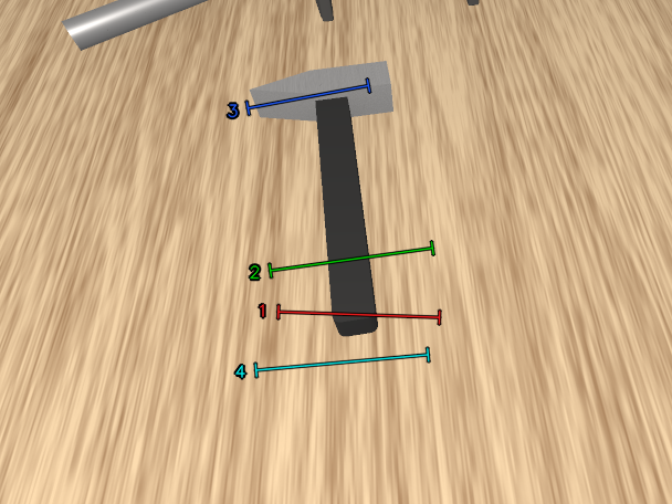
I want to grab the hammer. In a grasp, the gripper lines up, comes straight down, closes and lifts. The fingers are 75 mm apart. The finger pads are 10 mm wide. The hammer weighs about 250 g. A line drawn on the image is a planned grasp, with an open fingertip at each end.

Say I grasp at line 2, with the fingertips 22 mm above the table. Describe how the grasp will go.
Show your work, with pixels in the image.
Open fingertips: (270, 270) and (432, 248)
Way in: clear.
Between the pads: nothing. They close 7 mm short of it.
Answer: The fingers miss it, and close on air.
